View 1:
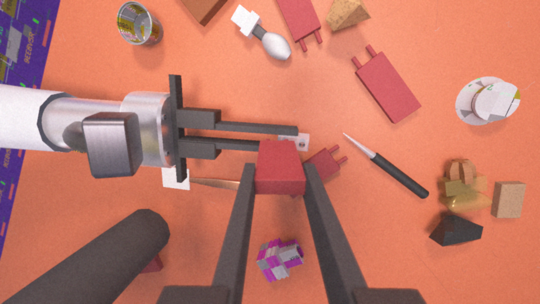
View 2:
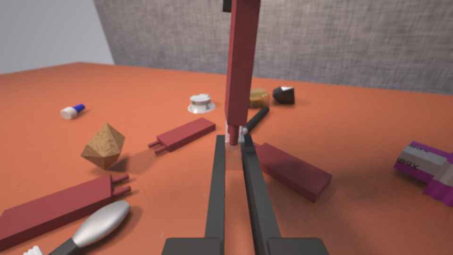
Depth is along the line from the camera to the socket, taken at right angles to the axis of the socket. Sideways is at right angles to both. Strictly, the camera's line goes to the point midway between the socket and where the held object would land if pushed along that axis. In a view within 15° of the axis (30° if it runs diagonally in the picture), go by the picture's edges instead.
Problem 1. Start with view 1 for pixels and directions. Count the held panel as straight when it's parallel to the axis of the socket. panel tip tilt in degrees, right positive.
-11.1

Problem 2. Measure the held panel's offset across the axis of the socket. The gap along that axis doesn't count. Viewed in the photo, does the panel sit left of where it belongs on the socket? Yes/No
Yes
